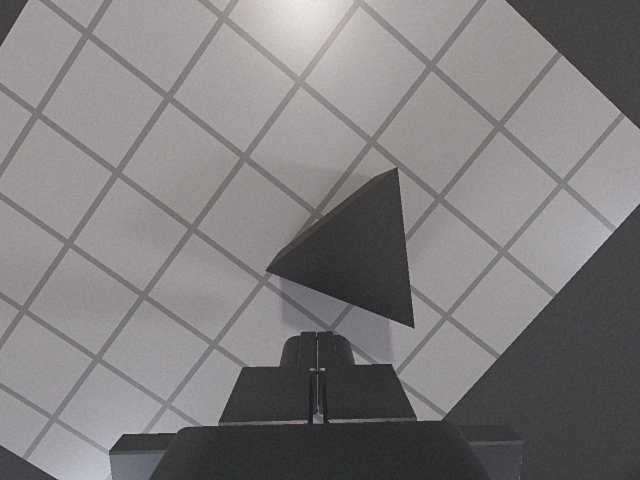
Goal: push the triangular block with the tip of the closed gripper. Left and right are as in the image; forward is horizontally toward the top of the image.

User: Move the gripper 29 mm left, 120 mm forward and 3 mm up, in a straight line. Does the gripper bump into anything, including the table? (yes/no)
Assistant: yes

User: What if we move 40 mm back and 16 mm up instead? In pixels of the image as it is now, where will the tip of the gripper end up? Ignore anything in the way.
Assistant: (317, 458)
